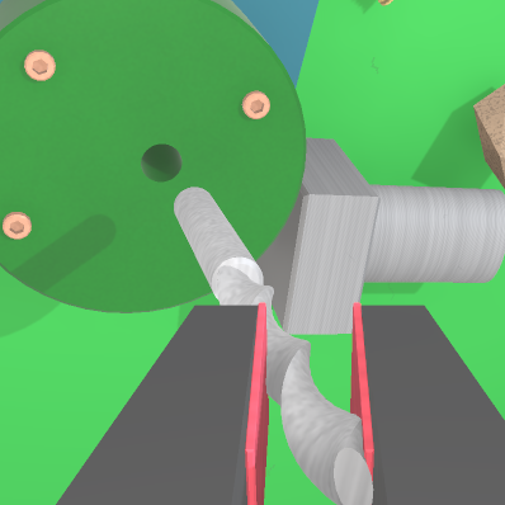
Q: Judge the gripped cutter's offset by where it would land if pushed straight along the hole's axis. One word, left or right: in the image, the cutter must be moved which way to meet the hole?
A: left
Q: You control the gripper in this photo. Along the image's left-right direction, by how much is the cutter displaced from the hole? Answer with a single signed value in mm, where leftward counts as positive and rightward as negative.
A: -3 mm
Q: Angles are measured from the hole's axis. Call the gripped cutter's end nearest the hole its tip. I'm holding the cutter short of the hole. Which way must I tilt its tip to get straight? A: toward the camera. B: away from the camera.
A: A
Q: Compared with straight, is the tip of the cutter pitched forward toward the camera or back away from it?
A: The tip is pitched back away from the camera.
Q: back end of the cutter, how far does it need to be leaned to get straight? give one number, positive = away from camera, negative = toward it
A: +9.5°
